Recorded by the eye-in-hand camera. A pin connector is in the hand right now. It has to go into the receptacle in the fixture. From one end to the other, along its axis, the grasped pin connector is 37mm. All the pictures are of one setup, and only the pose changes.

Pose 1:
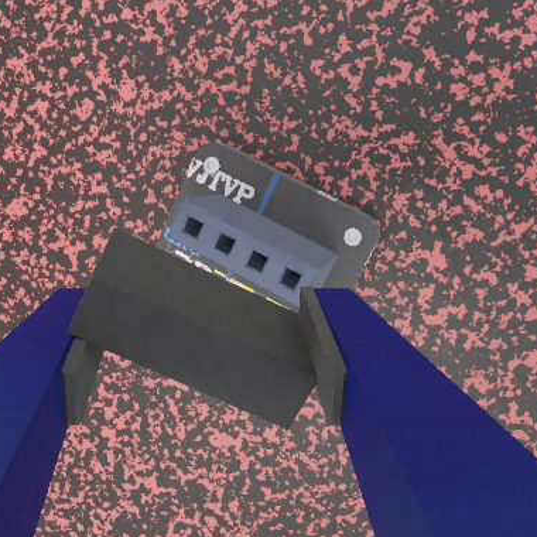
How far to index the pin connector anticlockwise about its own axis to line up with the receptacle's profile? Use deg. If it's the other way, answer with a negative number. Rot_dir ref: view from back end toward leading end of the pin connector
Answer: 2.6
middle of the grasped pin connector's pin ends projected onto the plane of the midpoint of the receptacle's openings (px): (240, 252)

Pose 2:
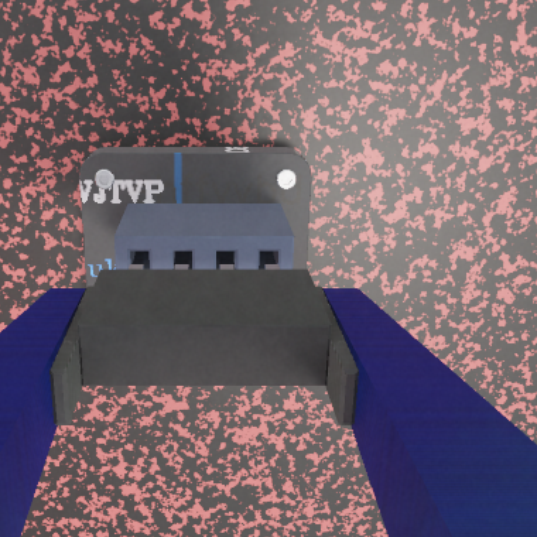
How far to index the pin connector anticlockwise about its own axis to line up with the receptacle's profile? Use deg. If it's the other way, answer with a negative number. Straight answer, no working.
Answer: 0.0
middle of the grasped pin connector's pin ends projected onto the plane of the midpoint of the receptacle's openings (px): (204, 260)

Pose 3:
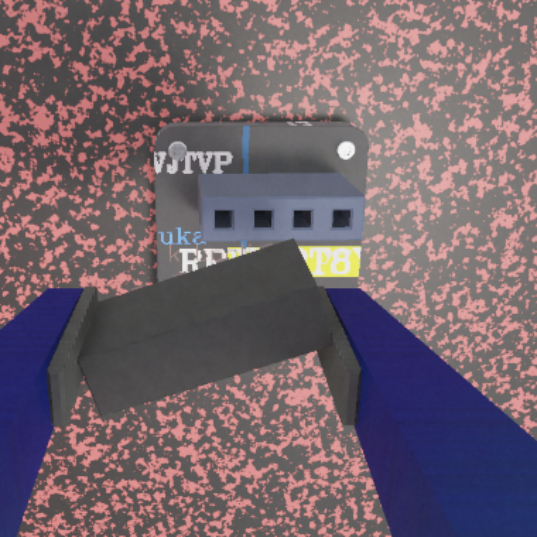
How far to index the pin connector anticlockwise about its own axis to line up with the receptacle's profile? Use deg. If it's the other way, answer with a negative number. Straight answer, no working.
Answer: -18.5
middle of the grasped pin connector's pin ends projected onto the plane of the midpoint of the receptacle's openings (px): (200, 242)

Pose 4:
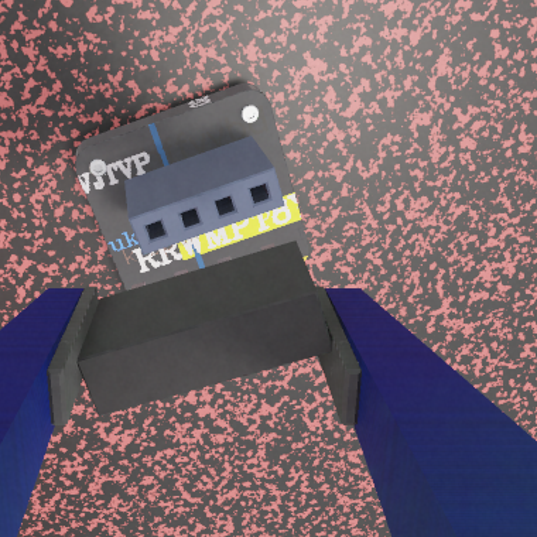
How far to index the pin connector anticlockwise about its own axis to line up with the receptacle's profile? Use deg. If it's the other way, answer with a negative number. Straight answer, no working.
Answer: 0.9
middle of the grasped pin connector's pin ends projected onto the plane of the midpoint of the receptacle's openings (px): (185, 210)

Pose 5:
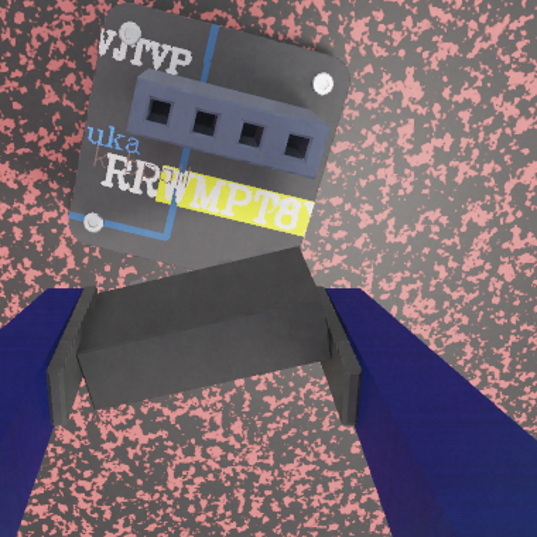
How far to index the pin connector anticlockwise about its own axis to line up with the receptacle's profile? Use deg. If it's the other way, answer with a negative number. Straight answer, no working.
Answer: -27.5
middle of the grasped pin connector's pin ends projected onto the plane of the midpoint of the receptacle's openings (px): (204, 268)

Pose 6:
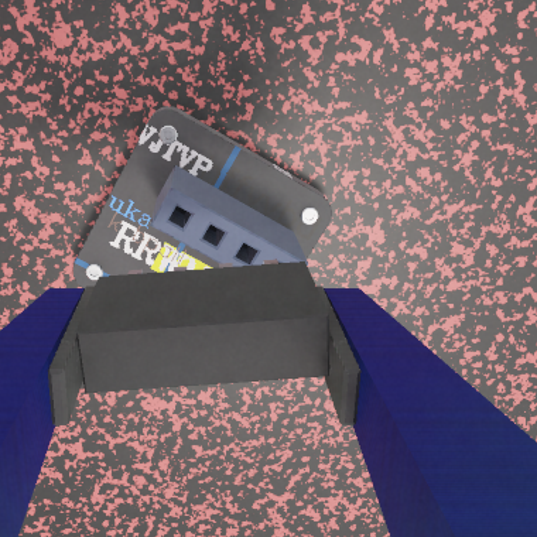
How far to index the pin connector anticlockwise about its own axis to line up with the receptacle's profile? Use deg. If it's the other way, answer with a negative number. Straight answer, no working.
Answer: -33.9
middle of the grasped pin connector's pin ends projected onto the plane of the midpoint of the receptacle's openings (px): (203, 237)

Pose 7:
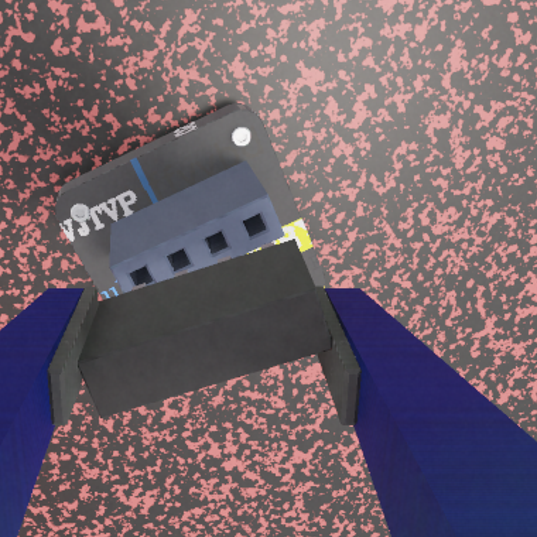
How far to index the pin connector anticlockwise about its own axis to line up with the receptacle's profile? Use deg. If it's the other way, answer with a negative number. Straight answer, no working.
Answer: 5.8
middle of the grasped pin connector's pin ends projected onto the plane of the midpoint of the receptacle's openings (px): (198, 249)
